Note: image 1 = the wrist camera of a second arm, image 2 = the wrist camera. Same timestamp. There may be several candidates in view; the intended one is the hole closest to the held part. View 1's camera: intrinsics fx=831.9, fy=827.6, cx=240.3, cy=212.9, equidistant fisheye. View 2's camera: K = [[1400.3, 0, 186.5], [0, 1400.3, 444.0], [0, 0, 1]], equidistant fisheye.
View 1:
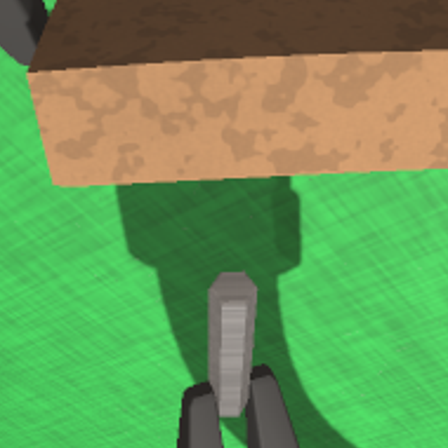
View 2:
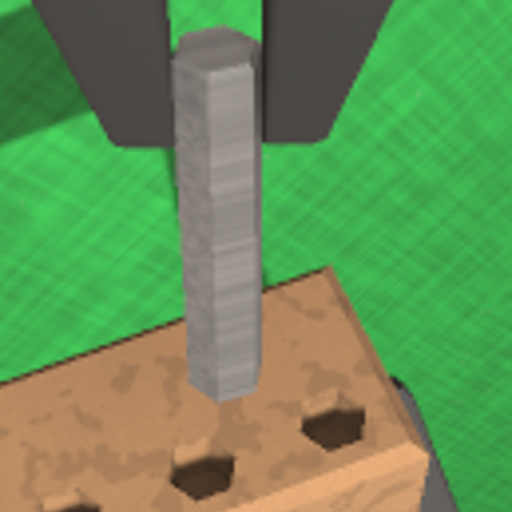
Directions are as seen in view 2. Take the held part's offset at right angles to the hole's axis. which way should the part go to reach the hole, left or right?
left
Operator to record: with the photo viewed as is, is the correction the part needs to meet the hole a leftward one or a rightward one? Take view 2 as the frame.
Leftward
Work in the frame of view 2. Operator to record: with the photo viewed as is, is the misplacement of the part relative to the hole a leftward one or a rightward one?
Rightward
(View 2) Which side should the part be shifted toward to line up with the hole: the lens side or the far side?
the far side
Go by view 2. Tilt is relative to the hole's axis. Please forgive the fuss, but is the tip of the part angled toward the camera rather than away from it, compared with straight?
Yes
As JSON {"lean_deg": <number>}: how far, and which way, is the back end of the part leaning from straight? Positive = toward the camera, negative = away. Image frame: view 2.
{"lean_deg": -10.8}
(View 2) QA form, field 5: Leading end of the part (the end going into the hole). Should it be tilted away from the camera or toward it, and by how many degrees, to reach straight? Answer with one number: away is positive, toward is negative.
10.8°
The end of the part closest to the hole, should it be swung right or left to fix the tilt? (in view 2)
It should be swung right.
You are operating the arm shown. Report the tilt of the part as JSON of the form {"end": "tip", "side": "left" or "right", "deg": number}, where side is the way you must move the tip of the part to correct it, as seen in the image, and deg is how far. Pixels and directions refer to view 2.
{"end": "tip", "side": "right", "deg": 2.0}
